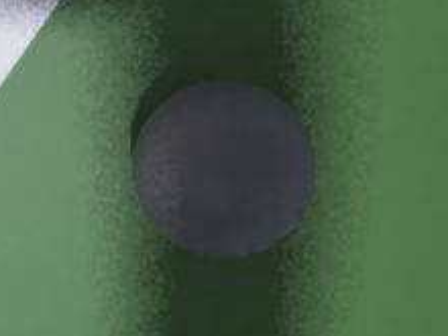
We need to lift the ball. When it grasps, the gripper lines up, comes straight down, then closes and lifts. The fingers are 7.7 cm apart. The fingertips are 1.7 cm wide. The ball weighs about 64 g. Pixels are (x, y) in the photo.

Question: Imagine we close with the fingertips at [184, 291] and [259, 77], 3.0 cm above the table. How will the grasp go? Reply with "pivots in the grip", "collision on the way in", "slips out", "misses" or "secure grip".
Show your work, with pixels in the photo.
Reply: Way in: clear.
The fingers overlap it by 2.9 cm from their tips.
Width at the pads: 5.7 cm
Once gripped, the pads press on it head-on.
Weight: about 64 g
Center of mass: [222, 169], 0.2 cm horizontally from the middle of where it's gripped
The pads can hold that.
Answer: secure grip
